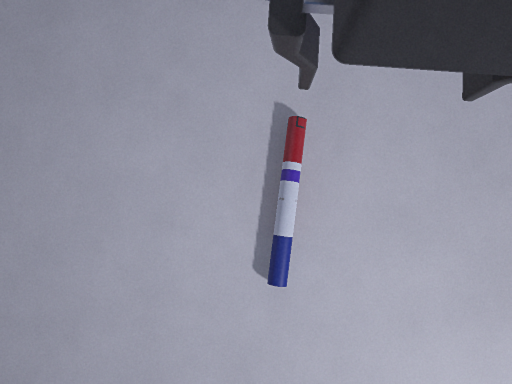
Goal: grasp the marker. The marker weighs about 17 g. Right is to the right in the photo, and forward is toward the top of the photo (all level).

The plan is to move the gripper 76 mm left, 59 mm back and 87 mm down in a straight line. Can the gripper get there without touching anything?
Yes
